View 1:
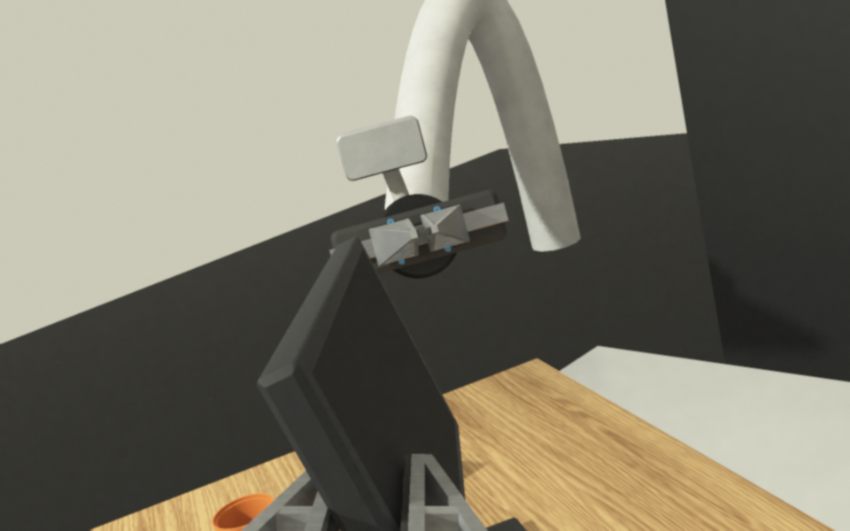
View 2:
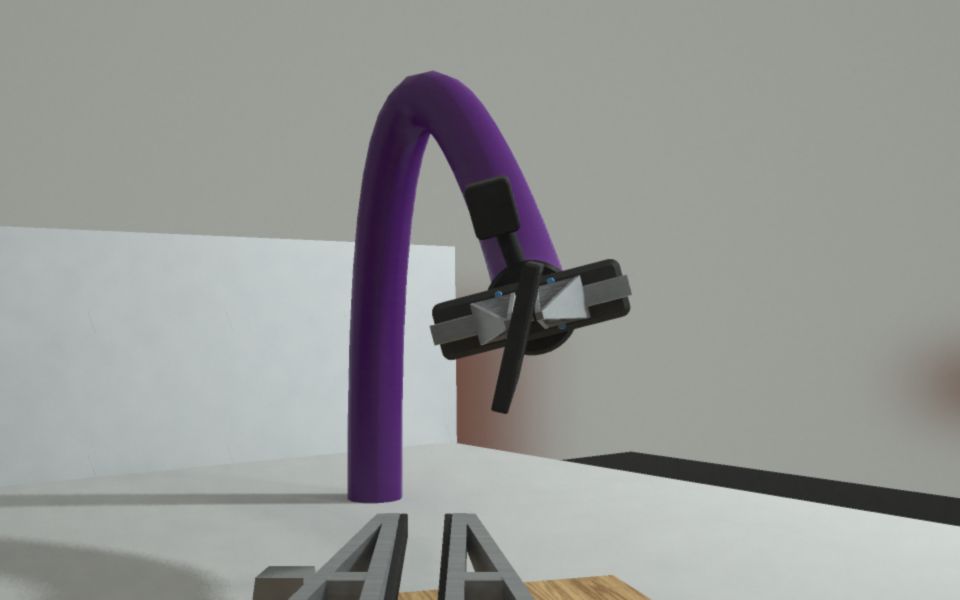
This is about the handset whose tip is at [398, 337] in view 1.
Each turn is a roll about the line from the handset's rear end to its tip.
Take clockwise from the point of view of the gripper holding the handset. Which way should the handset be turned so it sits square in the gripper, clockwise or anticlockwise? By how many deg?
27° clockwise
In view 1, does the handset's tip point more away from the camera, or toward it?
away
